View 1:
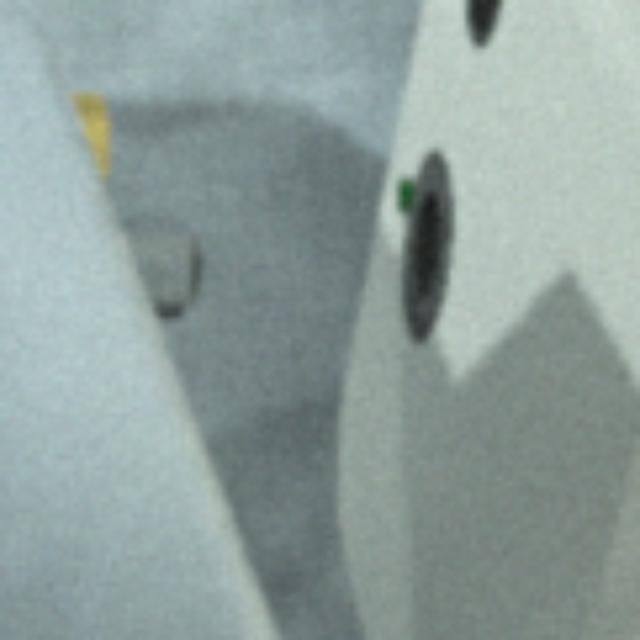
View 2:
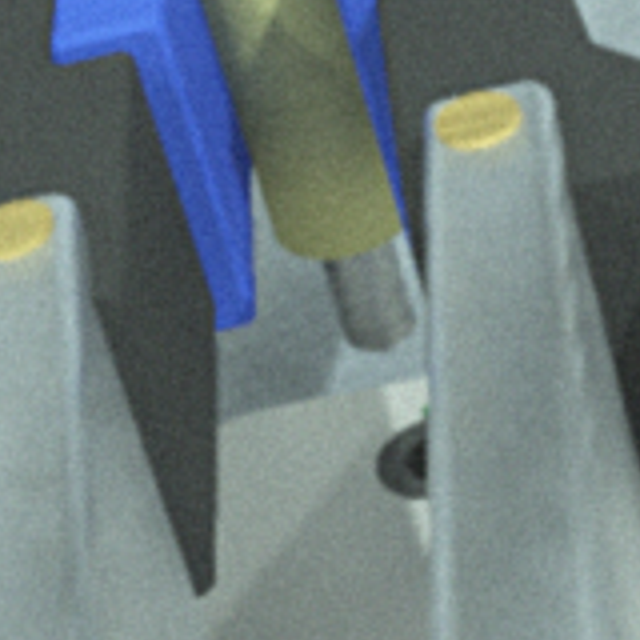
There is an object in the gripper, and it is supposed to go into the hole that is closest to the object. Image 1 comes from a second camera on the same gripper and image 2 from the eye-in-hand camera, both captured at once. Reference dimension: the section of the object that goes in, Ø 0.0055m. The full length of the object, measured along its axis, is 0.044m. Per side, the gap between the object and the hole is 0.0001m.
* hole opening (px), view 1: [427, 246]
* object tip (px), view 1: [194, 268]
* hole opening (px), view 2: [442, 456]
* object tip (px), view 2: [382, 336]
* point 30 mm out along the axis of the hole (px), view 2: [359, 110]
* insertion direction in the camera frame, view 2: [0.23, 0.92, 0.32]
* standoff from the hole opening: 12.1 mm
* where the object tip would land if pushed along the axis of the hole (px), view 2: [415, 472]
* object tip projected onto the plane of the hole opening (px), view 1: [424, 293]

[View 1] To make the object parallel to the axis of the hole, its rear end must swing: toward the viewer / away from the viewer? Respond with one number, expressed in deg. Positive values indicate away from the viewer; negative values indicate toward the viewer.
2

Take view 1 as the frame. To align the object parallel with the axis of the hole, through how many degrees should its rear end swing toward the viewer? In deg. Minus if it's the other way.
-2

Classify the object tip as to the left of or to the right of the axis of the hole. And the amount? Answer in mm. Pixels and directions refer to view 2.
left, 2.2 mm

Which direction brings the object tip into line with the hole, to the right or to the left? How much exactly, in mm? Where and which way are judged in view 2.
right, 2.2 mm
